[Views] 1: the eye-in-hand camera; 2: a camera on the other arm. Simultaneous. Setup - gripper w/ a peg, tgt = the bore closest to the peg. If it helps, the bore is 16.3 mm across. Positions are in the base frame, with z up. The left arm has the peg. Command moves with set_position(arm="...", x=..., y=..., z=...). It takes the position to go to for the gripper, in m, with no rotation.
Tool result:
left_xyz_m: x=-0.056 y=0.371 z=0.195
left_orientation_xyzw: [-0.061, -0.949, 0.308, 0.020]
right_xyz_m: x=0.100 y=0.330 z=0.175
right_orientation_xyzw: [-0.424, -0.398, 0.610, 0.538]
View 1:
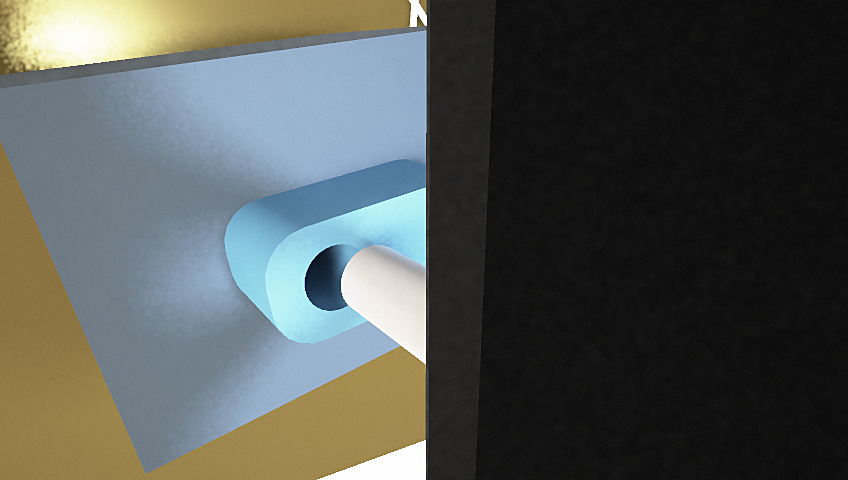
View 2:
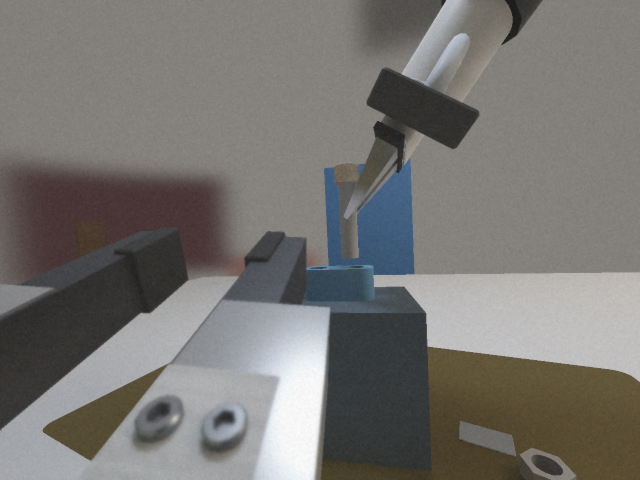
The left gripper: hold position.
set_position(arm="left", x=-0.056, y=0.371, z=0.195)
